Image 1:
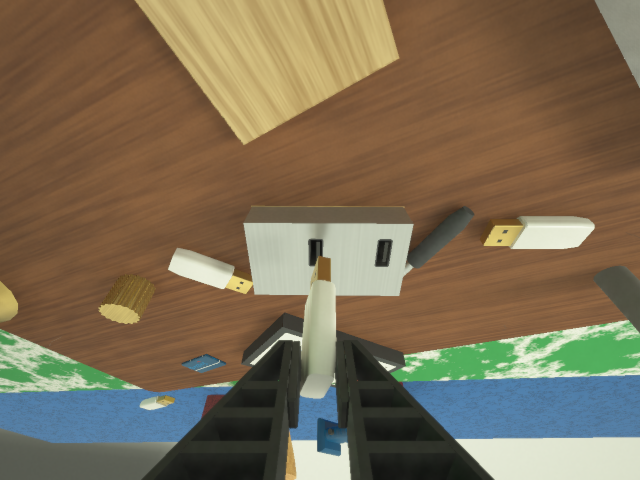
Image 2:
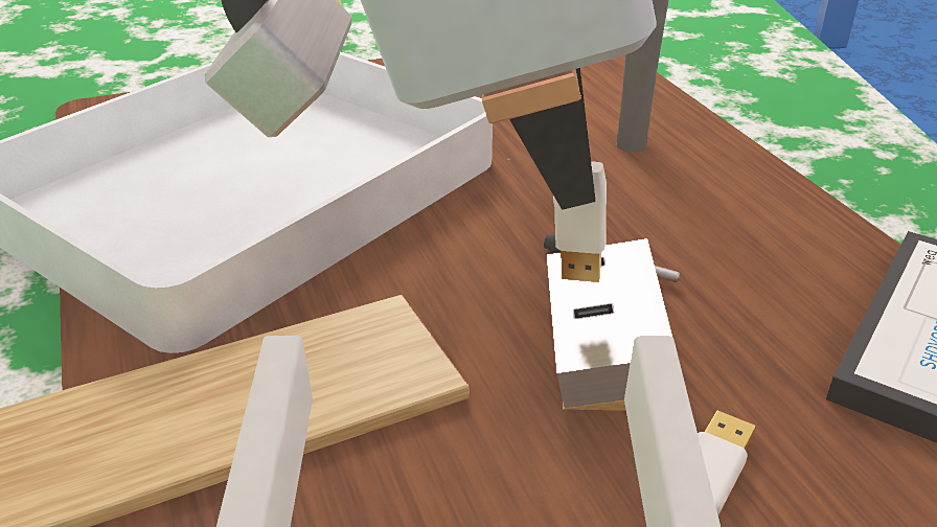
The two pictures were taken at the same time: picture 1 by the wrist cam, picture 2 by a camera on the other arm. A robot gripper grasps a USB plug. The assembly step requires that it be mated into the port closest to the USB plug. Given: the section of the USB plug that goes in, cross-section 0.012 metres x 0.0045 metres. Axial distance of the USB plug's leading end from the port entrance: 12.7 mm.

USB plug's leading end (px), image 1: (320, 268)
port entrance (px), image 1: (315, 253)
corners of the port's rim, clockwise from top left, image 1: (309, 239), (322, 239), (321, 265), (309, 265)
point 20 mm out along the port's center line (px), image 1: (314, 286)
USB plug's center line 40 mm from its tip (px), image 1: (316, 385)
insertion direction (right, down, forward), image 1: [0.01, -0.52, 0.86]
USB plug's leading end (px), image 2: (581, 277)
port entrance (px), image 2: (593, 311)
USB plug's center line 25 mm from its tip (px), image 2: (580, 210)
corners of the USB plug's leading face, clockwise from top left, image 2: (563, 271), (601, 274), (599, 283), (561, 279)
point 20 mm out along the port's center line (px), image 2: (584, 261)
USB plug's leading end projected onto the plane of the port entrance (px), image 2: (586, 308)
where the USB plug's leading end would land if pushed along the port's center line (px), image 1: (320, 248)
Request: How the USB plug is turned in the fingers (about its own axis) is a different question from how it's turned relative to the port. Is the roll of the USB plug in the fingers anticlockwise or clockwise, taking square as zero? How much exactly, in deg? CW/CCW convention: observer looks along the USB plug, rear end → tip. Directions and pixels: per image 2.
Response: clockwise, 13.5°
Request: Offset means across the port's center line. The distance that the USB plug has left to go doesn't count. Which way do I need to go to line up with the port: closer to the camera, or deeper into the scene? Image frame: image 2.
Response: Closer to the camera.
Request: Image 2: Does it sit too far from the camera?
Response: Yes.
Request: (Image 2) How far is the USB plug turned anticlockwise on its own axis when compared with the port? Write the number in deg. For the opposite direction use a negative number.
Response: -13.7
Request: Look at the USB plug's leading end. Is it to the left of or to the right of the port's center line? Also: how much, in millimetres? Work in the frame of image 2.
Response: left, 2.0 mm
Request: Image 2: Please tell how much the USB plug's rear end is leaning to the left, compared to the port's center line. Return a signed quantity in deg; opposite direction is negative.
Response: -7.3
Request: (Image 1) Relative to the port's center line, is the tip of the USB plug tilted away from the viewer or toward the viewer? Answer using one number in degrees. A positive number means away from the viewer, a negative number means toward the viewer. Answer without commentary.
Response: -7.4
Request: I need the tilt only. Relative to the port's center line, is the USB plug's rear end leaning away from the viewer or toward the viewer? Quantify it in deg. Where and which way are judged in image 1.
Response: away, 7.4°
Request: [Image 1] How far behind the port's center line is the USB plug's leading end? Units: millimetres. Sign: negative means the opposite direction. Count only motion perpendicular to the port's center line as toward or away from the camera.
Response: -2.0
